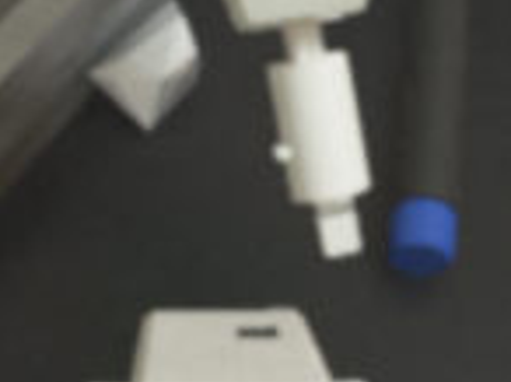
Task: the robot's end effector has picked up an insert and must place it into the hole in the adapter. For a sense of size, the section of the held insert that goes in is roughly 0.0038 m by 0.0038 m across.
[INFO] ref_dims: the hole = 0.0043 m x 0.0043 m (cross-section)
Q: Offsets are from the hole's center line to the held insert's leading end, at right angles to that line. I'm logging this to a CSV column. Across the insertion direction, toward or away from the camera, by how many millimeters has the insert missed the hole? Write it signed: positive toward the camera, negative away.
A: -4.8
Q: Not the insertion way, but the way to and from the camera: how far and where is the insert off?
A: 4.8 mm too far from the camera
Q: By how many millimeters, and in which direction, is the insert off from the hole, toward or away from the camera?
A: 4.8 mm away from the camera
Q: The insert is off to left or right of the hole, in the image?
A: Right
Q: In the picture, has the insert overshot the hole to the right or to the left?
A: It has overshot to the right.
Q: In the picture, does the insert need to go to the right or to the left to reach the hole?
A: It needs to go to the left.
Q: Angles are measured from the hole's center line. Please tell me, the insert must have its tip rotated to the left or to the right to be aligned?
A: To the left.
